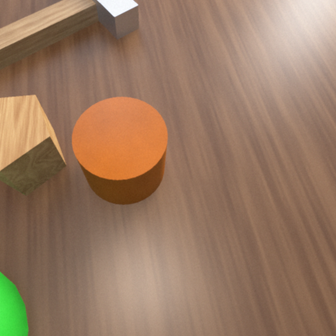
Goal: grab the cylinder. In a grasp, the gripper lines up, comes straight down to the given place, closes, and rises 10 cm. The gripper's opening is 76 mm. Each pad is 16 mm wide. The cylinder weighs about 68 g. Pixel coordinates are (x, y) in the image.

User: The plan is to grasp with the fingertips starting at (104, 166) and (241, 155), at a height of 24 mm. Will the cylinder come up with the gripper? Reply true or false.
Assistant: false
